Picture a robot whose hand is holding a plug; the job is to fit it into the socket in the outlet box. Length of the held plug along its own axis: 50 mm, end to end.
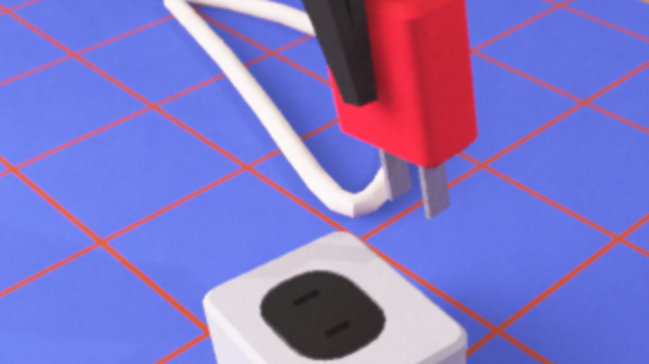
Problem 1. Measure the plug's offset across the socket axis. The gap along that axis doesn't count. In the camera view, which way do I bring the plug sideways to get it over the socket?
To the left
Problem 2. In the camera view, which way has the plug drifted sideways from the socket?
To the right
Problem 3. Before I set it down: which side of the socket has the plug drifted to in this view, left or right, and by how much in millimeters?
Right, 23.1 millimeters
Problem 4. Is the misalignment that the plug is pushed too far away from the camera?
Yes
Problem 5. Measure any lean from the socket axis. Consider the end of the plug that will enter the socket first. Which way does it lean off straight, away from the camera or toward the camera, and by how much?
Toward the camera, 3°
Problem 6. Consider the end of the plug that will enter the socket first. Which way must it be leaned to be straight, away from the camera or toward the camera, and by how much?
Away from the camera, 3°
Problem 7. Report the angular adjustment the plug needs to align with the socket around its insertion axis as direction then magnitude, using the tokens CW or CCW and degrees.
CW 6
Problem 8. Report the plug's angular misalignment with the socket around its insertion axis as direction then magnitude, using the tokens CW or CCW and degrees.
CCW 6
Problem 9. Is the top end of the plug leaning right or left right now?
Left
